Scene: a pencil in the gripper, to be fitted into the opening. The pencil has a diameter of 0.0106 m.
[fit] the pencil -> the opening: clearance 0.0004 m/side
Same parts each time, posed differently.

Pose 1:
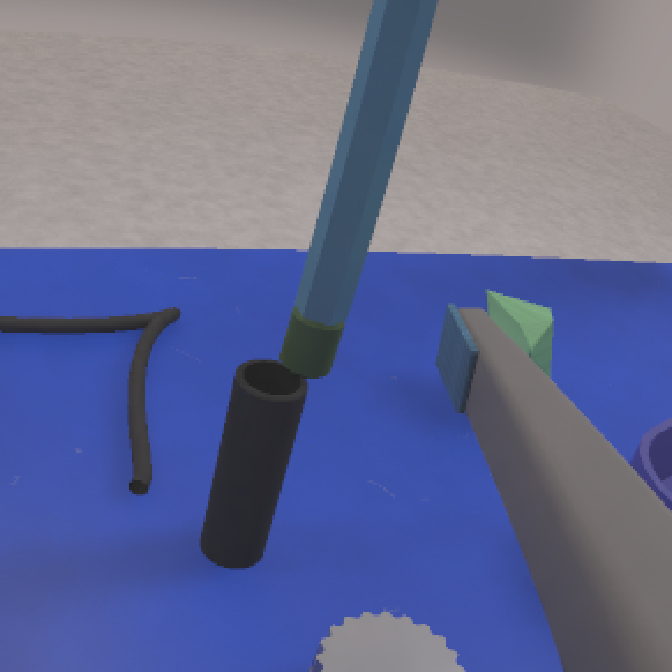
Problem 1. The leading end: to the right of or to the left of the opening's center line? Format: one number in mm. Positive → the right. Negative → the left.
5.5

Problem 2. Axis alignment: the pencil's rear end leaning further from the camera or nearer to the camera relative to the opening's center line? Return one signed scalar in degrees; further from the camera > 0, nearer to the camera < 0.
1

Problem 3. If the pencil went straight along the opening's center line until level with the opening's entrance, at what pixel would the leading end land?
[303, 368]

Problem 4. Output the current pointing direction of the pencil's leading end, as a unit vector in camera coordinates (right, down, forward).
[-0.18, 0.84, 0.51]

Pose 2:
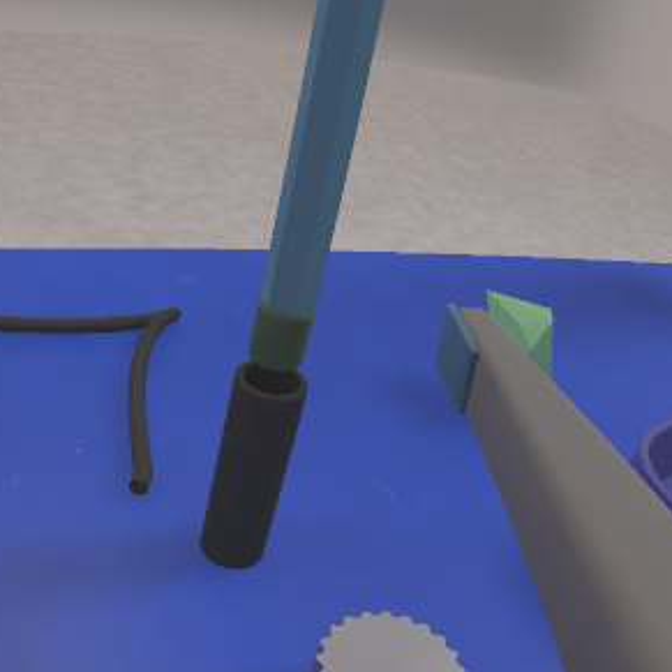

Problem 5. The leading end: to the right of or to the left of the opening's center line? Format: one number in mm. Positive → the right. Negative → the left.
-0.3

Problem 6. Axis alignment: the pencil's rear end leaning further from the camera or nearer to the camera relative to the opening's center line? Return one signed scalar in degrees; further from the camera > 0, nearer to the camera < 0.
0

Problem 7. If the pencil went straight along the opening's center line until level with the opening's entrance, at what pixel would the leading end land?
[270, 377]

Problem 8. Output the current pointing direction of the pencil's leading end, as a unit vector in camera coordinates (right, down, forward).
[-0.13, 0.84, 0.52]

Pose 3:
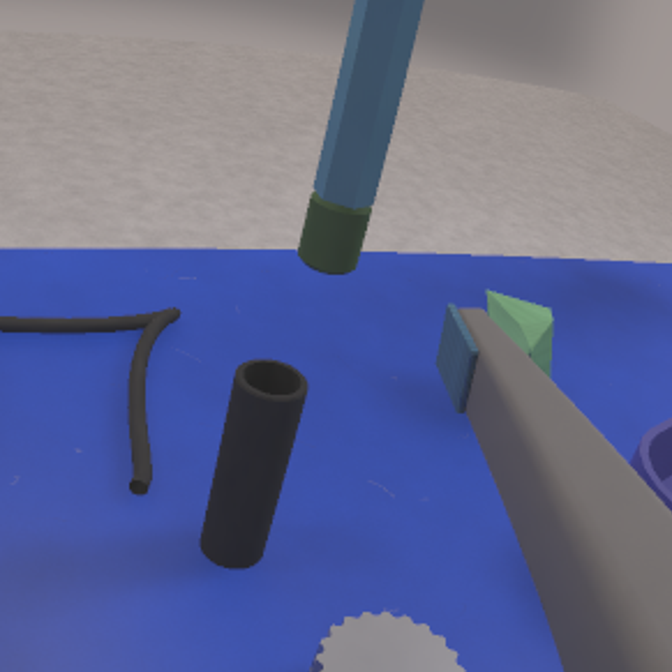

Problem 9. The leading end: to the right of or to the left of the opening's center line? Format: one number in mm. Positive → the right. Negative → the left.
4.7

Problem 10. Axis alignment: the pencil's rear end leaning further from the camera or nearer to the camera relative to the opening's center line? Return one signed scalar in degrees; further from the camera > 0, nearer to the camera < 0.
1

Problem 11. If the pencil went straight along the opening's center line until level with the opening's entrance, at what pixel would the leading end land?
[293, 395]

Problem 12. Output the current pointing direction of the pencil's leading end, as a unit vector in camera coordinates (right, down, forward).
[-0.15, 0.85, 0.51]

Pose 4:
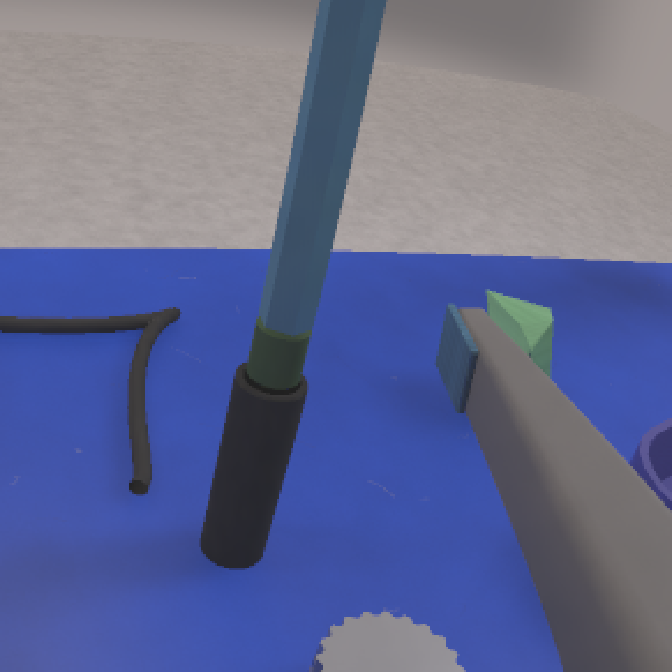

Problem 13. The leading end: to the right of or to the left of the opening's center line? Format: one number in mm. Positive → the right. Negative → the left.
0.0

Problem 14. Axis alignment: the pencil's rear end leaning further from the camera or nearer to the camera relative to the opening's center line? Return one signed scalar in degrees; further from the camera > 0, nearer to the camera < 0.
0

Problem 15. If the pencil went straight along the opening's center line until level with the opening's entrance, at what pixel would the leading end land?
[272, 378]

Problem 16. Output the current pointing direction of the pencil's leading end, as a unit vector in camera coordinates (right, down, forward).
[-0.13, 0.84, 0.52]

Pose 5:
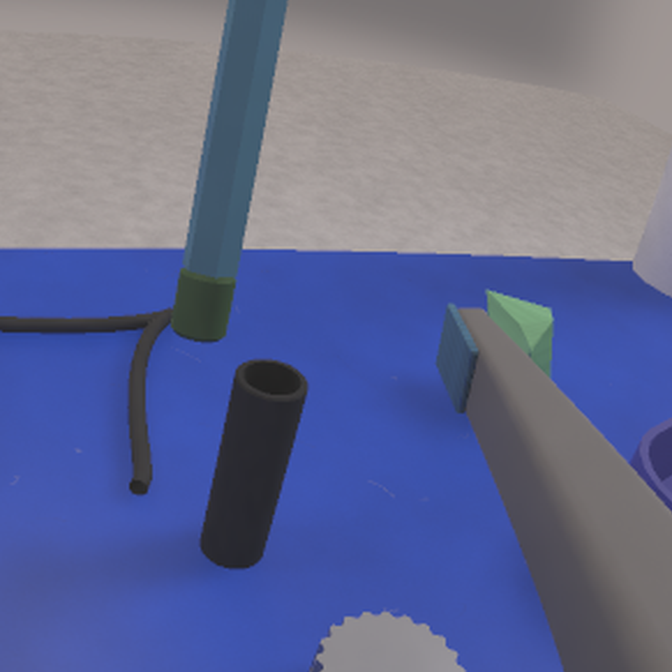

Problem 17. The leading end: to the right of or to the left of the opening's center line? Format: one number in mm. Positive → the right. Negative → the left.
-15.6

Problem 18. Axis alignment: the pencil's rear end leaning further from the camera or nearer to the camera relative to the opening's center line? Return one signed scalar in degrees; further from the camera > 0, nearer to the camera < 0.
13

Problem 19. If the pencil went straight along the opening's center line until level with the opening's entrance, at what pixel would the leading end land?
[192, 364]

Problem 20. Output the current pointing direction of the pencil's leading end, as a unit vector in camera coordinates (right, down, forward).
[-0.16, 0.93, 0.32]

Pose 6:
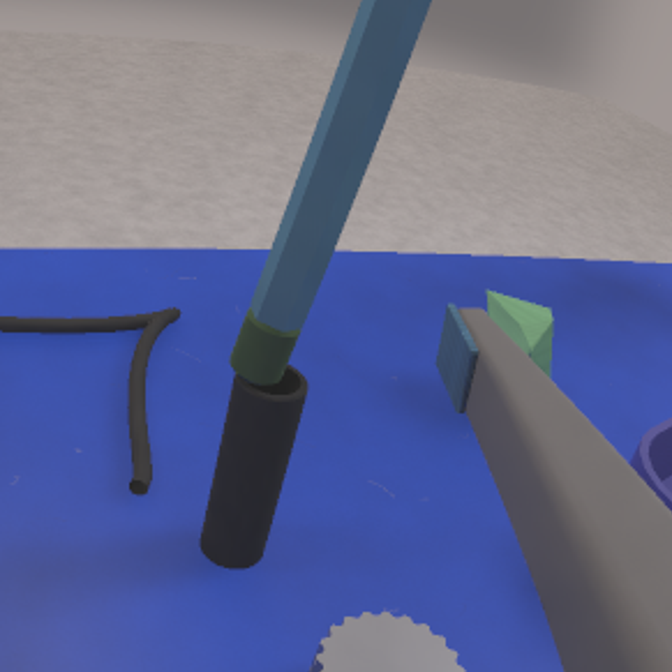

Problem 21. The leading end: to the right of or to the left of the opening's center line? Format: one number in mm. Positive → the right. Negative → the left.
-3.7

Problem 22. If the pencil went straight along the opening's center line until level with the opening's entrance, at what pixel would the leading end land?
[252, 377]

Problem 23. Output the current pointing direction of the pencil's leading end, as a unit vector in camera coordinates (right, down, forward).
[-0.27, 0.82, 0.51]

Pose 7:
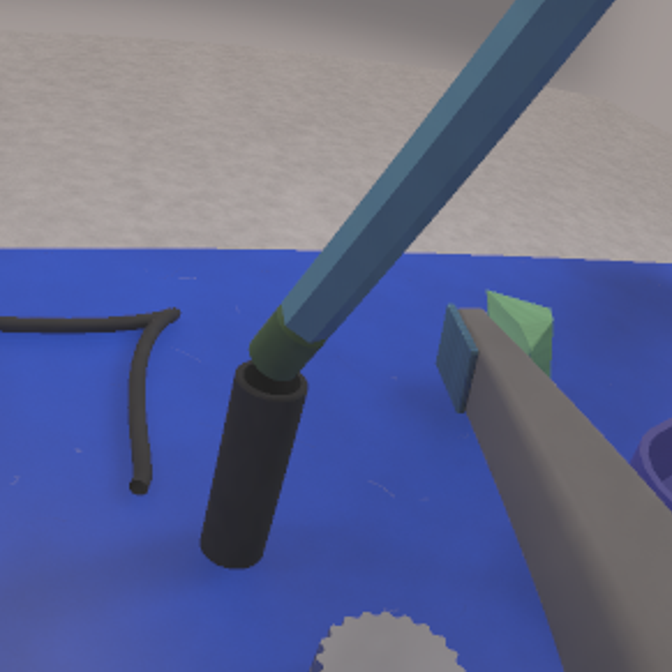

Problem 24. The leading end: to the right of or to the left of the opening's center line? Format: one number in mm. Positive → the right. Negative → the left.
-0.9

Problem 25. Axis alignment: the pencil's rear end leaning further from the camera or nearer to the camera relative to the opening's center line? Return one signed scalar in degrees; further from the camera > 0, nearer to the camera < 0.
-14

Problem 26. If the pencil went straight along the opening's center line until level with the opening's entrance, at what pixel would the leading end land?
[265, 384]

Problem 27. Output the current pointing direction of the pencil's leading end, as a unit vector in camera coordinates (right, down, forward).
[-0.40, 0.58, 0.71]

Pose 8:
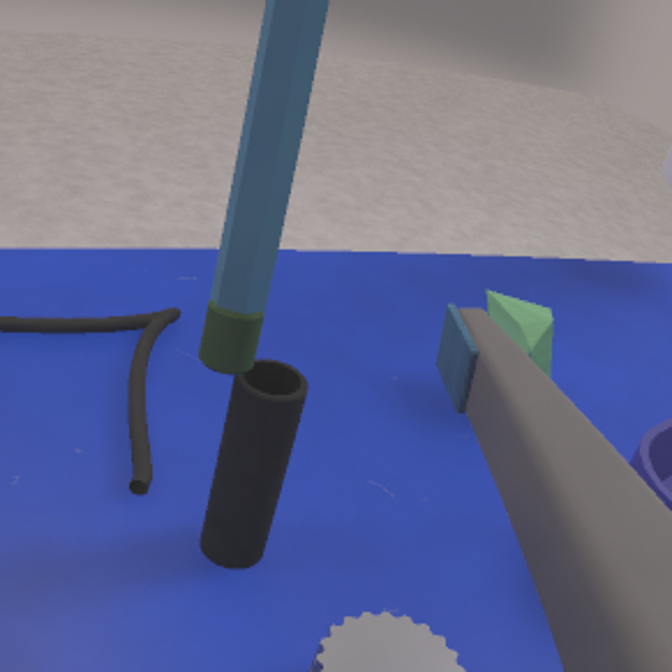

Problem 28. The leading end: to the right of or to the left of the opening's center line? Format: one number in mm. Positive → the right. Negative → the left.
-9.4

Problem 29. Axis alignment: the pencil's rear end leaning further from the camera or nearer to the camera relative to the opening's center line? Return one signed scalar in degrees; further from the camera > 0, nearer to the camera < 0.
7

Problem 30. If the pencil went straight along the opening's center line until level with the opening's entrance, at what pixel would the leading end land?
[222, 376]

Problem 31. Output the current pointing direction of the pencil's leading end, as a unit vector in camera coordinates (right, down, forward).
[-0.16, 0.90, 0.41]
